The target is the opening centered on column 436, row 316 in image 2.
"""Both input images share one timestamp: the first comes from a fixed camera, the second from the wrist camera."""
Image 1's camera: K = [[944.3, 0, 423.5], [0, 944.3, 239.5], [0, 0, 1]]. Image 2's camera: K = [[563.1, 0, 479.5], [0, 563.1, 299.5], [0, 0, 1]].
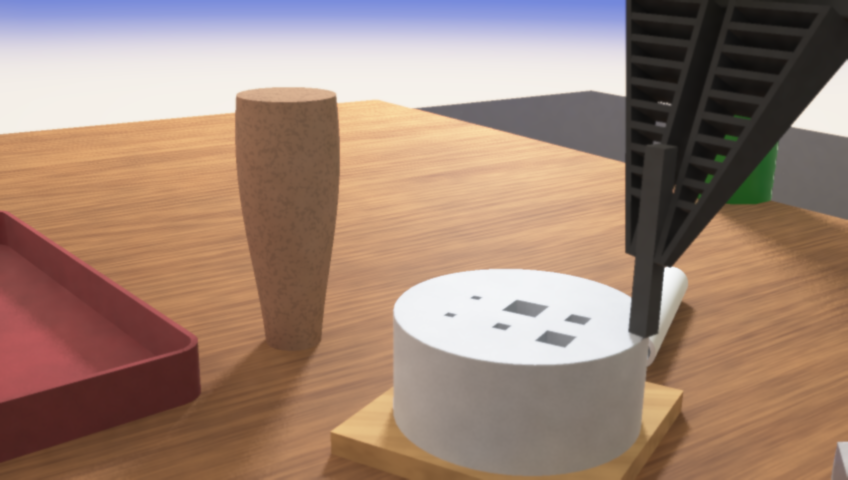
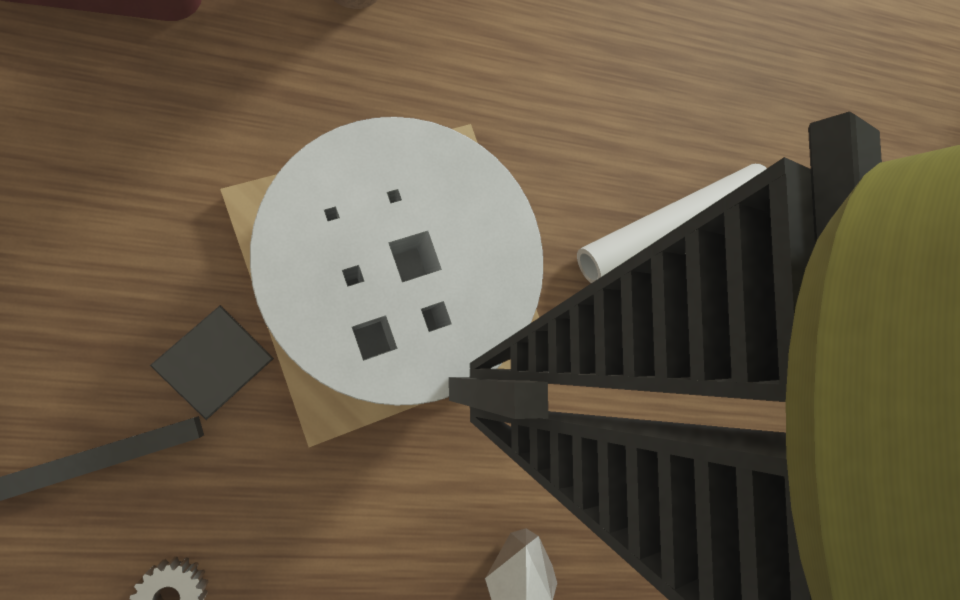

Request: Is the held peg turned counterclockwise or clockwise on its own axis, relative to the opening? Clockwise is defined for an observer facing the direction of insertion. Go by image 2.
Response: clockwise
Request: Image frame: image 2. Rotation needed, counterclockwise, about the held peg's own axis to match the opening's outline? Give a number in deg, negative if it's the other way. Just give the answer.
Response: 19
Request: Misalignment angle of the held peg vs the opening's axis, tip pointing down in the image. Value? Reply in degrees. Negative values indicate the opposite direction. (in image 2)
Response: 1
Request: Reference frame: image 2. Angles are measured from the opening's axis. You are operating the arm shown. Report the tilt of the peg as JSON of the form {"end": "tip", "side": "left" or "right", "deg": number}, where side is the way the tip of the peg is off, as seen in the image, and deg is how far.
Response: {"end": "tip", "side": "left", "deg": 2}
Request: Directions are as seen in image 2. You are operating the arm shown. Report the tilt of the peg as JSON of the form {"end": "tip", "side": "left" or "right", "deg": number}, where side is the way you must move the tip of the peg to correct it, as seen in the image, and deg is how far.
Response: {"end": "tip", "side": "right", "deg": 2}
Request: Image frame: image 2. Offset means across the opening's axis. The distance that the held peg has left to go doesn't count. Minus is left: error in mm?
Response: 7 mm
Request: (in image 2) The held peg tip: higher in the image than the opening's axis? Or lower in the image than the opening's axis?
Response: lower
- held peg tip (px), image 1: [643, 333]
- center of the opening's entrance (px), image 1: [577, 319]
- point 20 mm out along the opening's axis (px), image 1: [581, 264]
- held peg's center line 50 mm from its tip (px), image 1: [657, 185]
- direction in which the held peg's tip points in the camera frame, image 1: [-0.03, 0.96, 0.27]
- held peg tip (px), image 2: [460, 388]
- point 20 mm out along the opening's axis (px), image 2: [447, 311]
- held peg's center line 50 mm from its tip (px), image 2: [511, 397]
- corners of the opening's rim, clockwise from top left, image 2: [420, 308], [443, 300], [452, 324], [428, 332]
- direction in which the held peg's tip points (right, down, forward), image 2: [-0.26, 0.11, 0.96]
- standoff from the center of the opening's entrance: 0 mm
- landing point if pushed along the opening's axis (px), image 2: [459, 388]
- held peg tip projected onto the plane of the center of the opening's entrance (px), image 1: [643, 333]
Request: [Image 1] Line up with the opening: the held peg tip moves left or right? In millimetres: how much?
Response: left, 22 mm
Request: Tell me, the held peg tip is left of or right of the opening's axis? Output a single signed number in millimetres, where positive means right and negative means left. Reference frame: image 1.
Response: 22
